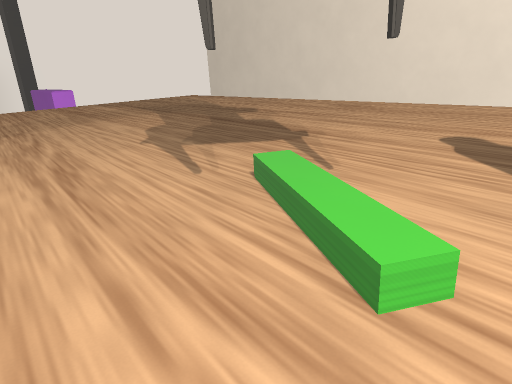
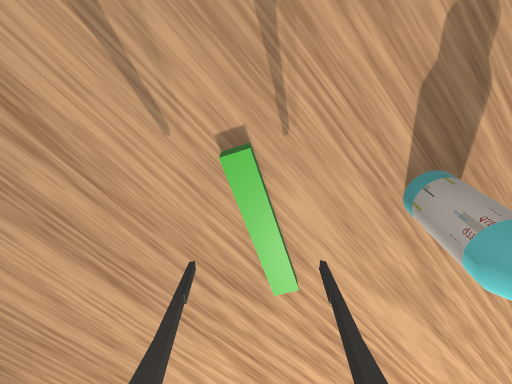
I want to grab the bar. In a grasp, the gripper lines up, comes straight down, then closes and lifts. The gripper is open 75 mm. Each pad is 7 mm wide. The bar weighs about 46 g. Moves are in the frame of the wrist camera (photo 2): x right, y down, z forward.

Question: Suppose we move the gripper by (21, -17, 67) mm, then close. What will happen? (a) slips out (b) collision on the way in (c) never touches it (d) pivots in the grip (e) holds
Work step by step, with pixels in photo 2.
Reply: Open fingertips: (237, 224) and (326, 224)
Their height above the table: 6 mm
Way in: clear.
The fingers overlap it by 9 mm from their tips.
Width at the pads: 25 mm
Once gripped, the pads press on it about 10° from head-on.
Weight: about 46 g
Center of mass: (263, 226), 2 mm horizontally from the middle of where it's gripped
The pads can hold that.
Answer: e

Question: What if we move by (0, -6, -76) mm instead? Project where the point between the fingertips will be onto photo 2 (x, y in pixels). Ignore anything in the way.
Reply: (258, 306)

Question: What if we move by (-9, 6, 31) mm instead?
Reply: (245, 261)

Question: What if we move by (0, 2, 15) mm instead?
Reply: (257, 262)
